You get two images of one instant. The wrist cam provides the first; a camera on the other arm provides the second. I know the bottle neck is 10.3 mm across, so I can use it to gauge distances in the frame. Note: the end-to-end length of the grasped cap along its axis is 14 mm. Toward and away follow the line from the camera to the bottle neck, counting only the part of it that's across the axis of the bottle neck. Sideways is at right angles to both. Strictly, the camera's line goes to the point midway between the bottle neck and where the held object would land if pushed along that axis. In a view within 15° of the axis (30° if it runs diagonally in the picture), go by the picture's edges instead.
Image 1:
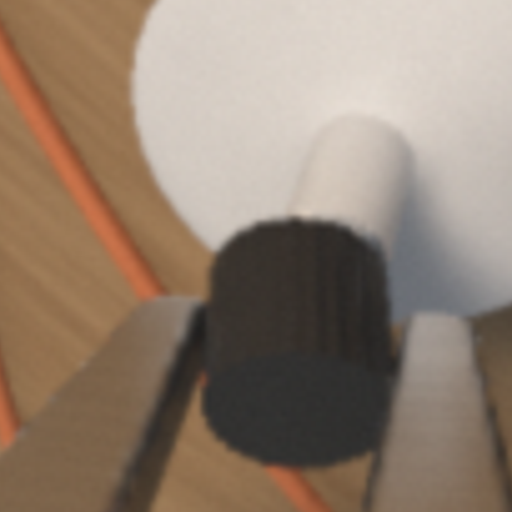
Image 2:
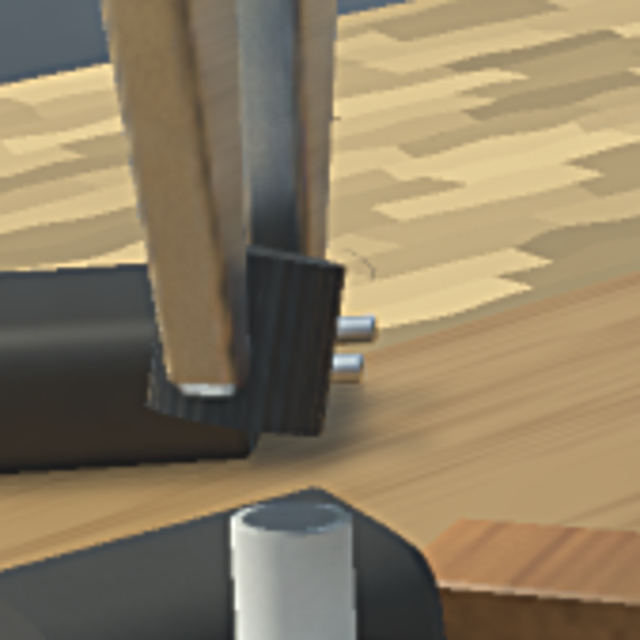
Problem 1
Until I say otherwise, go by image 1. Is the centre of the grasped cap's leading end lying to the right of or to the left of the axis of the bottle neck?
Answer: left

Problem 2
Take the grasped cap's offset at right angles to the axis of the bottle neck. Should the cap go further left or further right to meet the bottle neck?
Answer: right

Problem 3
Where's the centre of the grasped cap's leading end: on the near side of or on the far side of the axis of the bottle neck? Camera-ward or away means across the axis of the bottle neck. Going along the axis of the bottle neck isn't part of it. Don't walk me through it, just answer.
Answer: near side

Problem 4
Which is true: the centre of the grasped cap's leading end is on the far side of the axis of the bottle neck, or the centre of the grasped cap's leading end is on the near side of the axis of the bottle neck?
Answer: near side

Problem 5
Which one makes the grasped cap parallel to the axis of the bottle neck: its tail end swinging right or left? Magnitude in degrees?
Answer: left, 13 degrees

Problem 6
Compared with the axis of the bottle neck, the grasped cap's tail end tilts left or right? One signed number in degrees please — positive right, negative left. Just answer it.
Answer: 13

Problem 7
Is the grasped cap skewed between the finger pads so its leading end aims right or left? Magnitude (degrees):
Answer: left, 11 degrees

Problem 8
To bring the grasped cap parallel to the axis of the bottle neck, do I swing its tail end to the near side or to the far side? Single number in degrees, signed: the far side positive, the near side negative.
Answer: -4

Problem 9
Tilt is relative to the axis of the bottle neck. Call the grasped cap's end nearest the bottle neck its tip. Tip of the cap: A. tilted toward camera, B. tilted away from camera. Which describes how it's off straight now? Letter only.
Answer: A

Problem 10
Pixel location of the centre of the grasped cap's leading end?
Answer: (298,280)

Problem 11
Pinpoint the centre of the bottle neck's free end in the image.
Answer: (330,258)

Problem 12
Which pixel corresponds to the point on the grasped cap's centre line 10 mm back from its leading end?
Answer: (299,371)

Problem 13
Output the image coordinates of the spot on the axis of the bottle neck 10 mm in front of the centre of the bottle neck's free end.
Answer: (307,330)

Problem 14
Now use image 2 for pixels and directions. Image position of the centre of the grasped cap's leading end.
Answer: (235,419)

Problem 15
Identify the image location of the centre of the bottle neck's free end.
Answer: (290,517)

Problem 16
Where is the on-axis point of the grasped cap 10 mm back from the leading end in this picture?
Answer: (251,301)

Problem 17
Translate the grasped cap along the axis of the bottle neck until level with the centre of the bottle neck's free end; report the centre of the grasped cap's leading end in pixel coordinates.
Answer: (241,516)

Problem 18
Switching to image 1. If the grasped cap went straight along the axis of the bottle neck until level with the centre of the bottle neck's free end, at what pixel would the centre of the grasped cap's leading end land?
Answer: (319,219)

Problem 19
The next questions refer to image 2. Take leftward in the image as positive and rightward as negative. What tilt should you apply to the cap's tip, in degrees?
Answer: -11°

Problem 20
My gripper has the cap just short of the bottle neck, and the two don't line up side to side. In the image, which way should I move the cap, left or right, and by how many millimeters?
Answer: Right, 4.2 mm

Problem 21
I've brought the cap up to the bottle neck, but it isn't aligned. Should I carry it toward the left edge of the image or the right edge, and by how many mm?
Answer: The right edge, 4.2 mm
